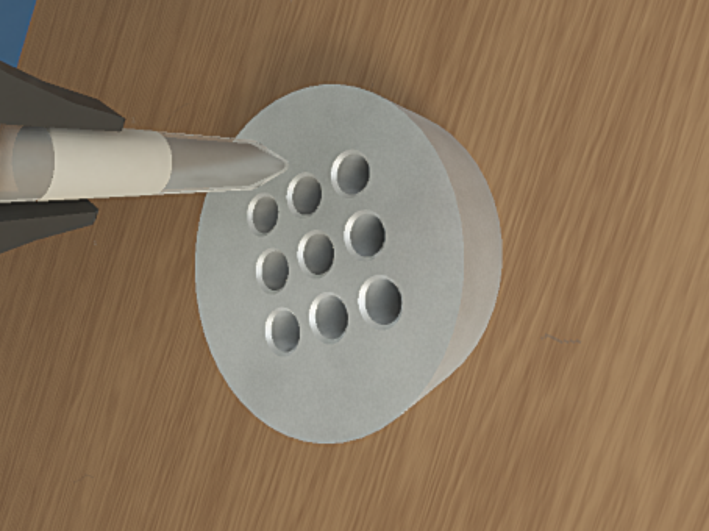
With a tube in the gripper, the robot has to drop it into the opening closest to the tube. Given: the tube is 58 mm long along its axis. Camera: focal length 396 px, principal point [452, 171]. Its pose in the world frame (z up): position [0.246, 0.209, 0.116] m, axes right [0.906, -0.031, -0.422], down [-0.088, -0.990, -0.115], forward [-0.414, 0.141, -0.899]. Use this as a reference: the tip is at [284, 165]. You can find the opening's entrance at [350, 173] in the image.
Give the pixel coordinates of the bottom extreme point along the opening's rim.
[346, 194]

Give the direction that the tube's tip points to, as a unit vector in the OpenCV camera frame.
[0.37, 0.00, 0.93]

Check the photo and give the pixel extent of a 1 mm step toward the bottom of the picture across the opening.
3.6

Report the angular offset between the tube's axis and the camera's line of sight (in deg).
45°

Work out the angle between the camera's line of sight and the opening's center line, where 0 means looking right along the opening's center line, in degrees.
40°

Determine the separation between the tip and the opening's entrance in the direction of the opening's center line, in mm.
21.1 mm

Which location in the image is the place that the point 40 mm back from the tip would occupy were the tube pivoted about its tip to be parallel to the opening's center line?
[55, 128]

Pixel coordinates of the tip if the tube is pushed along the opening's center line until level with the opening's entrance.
[344, 174]

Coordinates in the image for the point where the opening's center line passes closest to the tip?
[290, 163]

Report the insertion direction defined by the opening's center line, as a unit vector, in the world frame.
[0.00, 0.00, -1.00]

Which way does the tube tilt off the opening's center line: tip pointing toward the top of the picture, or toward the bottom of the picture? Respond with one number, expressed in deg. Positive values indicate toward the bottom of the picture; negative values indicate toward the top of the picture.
-6

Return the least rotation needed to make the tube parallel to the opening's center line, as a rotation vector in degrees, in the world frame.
[-7, -3, 0]

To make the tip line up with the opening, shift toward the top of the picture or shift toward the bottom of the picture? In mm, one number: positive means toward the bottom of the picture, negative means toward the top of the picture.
-0.6

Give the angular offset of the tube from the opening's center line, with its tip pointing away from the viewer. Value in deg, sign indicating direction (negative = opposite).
+4

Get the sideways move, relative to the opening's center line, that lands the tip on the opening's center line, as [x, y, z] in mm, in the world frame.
[1.8, 0.2, 0.0]

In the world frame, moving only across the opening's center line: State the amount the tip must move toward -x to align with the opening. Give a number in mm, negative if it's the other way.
-1.8

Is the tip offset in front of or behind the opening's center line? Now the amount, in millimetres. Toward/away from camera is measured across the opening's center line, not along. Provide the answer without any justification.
Behind, 1.8 mm

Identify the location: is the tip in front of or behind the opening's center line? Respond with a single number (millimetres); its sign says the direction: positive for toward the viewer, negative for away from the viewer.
-1.8

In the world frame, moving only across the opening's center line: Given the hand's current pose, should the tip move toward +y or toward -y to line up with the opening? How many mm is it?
+y, 0.2 mm
